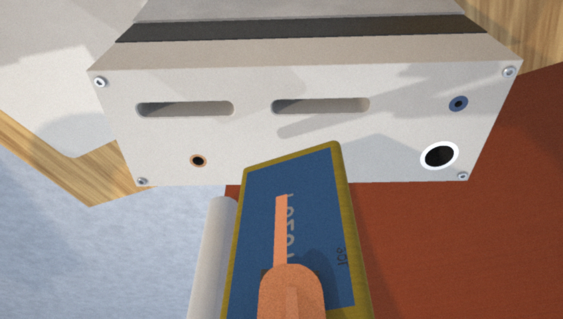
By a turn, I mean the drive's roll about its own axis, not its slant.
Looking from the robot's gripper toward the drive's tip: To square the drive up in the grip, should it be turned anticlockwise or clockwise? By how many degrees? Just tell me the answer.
25° clockwise
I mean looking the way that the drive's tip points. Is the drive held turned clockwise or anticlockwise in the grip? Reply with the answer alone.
Anticlockwise
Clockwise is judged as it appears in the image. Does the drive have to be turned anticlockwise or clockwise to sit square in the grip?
Clockwise
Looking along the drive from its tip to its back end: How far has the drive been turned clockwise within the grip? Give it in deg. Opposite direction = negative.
25
